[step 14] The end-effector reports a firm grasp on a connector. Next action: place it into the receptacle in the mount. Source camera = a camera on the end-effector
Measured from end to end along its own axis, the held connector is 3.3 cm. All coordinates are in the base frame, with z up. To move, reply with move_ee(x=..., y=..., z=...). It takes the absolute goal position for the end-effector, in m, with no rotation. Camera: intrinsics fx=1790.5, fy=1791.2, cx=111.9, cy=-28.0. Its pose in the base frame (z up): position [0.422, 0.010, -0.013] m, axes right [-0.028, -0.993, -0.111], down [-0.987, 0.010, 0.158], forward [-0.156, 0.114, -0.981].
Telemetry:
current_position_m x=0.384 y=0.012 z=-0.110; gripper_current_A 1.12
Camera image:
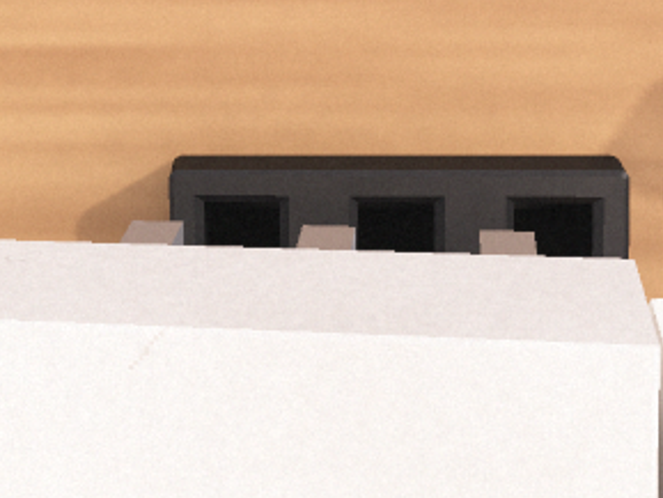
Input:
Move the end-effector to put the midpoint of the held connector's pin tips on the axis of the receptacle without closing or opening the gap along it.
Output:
move_ee(x=0.380, y=0.007, z=-0.110)
